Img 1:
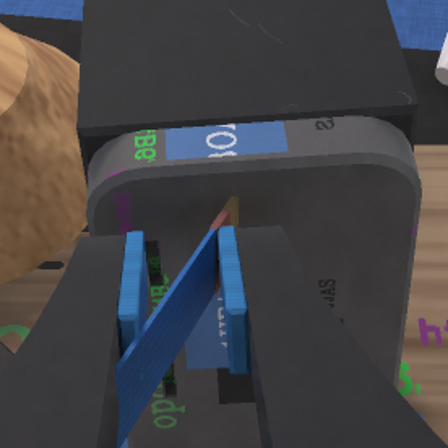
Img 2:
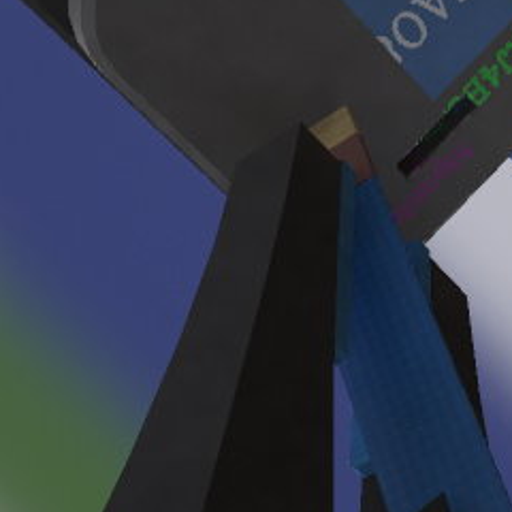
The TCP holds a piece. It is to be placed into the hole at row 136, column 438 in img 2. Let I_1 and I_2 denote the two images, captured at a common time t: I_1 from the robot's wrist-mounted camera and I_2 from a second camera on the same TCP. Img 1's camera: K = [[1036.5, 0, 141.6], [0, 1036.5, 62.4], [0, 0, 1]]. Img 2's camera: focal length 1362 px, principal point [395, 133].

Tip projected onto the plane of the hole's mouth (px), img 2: [300, 127]
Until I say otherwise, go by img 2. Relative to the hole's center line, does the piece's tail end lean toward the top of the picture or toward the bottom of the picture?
Down
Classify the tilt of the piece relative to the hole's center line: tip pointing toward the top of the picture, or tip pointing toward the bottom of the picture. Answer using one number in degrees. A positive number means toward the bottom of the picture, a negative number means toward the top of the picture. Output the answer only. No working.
-30
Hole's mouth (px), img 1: [153, 265]
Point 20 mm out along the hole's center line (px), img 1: [156, 377]
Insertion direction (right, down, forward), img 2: [-0.38, -0.26, 0.89]
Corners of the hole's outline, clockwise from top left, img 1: [144, 242], [157, 241], [163, 287], [150, 288]
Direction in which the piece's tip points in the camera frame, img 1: [0.38, -0.32, 0.87]
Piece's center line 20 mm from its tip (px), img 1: [188, 299]
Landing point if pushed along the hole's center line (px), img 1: [233, 216]
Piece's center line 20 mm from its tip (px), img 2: [363, 280]
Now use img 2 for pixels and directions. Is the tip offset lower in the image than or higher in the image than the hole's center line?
Higher
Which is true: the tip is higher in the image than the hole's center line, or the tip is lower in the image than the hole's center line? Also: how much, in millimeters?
3 mm higher
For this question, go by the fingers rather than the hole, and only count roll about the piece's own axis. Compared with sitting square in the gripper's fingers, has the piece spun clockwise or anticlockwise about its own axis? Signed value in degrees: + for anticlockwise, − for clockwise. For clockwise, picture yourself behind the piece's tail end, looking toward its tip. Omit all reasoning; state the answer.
-4
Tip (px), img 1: [234, 228]
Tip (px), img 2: [308, 133]
